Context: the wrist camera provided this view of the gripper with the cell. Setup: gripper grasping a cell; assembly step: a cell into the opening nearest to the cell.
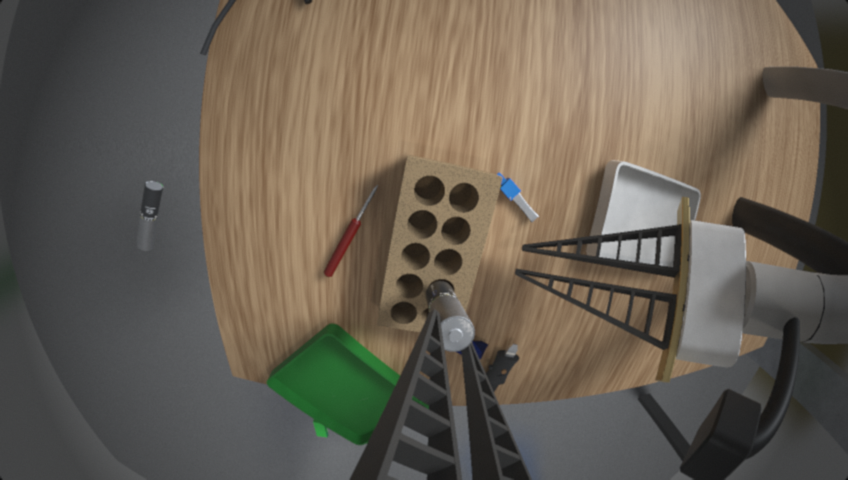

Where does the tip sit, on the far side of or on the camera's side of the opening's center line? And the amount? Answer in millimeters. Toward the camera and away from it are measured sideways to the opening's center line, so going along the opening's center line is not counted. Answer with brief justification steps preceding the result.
Tip at (439, 294), opening at (440, 291)
Gap along the axis ≈ 7.4 mm
Pushed straight in, it lands at (438, 290)
Its miss has a component of 1.8 px towards the camera
Scale that way ≈ 1.14 px/mm
Offset = 1.8 / 1.14 = 1.6 mm
Answer: camera's side, 1.6 mm
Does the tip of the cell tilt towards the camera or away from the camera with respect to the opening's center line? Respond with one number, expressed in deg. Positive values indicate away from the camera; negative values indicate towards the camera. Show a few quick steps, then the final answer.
If it were straight, the cell would be seen about 29° from end-on
It's seen about 19° from end-on
Its back end leans 29 - 19 = 10° towards the camera, so its tip points away from the camera
Answer: 10
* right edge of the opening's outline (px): (454, 288)
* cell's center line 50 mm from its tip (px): (449, 320)
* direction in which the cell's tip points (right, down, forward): [-0.07, -0.13, 0.99]
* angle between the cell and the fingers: 14°
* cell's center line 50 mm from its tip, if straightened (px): (446, 333)
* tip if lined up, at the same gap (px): (441, 295)
